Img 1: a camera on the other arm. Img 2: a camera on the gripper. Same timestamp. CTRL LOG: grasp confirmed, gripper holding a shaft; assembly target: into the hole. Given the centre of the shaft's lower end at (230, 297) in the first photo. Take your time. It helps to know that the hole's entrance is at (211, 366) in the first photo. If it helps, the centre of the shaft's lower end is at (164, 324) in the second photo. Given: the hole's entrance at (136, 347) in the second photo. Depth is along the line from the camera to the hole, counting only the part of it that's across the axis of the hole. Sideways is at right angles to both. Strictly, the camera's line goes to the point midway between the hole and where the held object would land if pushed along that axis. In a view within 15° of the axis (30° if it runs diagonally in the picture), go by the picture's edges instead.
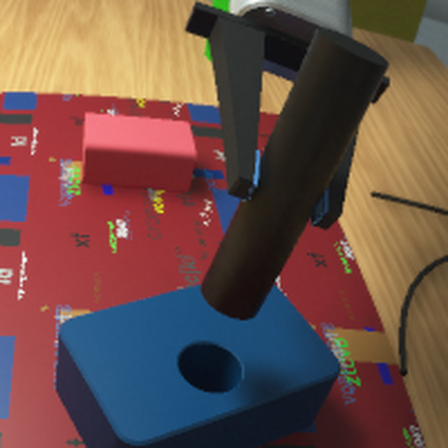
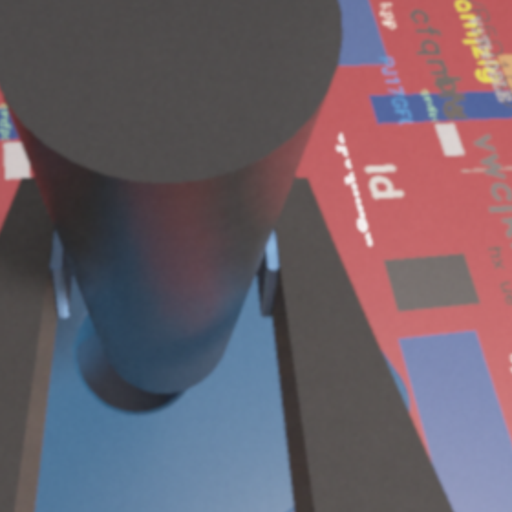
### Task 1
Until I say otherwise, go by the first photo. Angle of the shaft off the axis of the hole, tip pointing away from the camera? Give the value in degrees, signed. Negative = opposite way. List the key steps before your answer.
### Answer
If it were straight, the shaft would be seen about 50° from end-on
It's seen about 56° from end-on
Its back end leans 56 - 50 = 6° away from the camera, so its tip points towards the camera
=> -6
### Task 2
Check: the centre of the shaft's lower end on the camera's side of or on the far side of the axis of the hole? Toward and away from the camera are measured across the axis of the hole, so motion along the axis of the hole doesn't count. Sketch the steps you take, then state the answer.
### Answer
The first photo: tip at (230, 297), hole at (211, 366)
The second photo: tip at (164, 324), hole at (136, 347)
Let g be the gap along the axis, d the offset away from the first photo's camera, and s the offset to the right in the first photo
s ≈ -1.3 mm
In the first photo it looks 32.2 mm out along the axis: 0.69 g + 0.72 d = 32.2
In the second photo it looks 7.4 mm out along the axis: 0.27 g - 0.92 d - 0.29 s = 7.4
Solving: g = 41.8 mm, d = 4.6 mm
=> Far side
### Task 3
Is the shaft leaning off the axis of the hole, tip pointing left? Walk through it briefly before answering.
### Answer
Tip at (230, 297)
50 mm back along its center line: (275, 208)
If it were straight, that would be at (256, 207)
The difference has a component of 19.0 px right
At about 2.46 px/mm, that's 19.0 / 2.46 = 7.7 mm
Its back end leans asin(7.7 / 50) = 9° that way, so its tip points left
=> Yes
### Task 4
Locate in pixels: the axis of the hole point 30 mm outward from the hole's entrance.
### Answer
(224, 323)
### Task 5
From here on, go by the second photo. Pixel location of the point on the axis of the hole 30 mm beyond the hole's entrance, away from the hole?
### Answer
(155, 316)
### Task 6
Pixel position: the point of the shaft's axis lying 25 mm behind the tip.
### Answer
(164, 298)
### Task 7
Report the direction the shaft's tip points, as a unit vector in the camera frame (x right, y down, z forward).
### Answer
[0.00, 0.44, 0.90]
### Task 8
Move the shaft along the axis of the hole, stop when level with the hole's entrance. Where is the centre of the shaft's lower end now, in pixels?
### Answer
(137, 366)
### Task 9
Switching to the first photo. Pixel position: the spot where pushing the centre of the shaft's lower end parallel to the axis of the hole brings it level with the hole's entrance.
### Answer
(210, 358)
